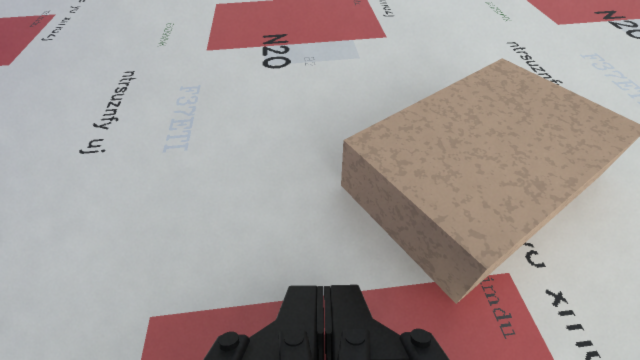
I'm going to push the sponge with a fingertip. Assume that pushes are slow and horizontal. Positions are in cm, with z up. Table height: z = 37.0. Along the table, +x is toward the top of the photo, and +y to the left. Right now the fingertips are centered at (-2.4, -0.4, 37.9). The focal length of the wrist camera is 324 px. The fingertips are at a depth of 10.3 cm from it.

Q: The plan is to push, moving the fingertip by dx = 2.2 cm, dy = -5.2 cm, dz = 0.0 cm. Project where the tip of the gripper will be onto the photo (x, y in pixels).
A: (469, 245)

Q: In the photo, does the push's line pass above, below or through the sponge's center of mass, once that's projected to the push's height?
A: Below it

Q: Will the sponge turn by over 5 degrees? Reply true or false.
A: true
